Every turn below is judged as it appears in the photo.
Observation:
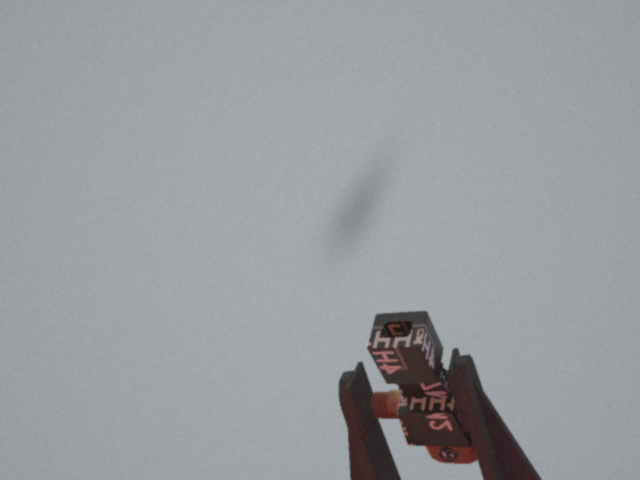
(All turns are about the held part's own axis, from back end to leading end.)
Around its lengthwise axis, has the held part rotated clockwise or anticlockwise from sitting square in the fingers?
Clockwise

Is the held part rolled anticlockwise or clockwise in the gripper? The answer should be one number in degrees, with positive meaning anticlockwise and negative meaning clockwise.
-6.9
